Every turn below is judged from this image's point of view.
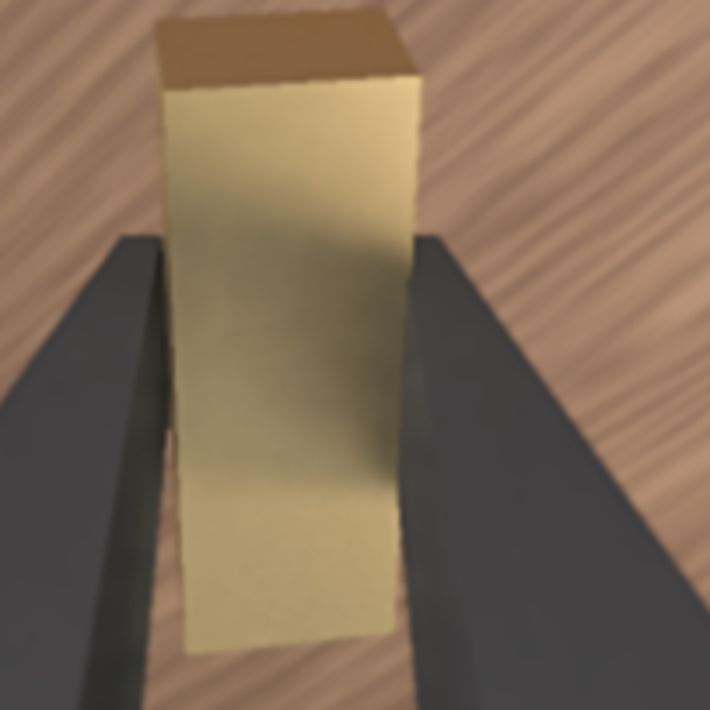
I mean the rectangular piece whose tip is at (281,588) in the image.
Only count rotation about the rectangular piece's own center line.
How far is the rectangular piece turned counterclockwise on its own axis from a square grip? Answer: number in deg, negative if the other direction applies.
+8
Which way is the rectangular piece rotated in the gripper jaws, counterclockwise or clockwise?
Counterclockwise
